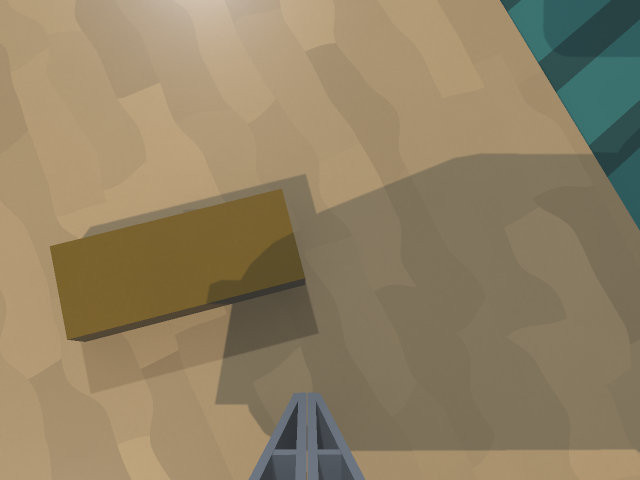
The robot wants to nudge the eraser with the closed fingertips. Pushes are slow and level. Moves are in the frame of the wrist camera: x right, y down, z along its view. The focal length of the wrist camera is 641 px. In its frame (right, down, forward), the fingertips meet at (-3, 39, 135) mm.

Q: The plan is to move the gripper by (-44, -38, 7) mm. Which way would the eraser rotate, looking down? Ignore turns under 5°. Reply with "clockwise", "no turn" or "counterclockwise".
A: clockwise

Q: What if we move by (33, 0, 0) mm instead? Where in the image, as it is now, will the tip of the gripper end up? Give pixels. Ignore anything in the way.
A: (465, 423)
